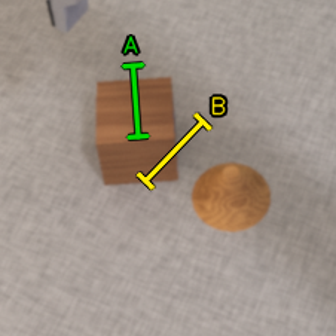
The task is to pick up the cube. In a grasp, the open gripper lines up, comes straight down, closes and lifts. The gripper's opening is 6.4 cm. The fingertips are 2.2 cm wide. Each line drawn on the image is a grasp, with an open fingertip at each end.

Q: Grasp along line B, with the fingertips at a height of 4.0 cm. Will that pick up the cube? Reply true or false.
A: false
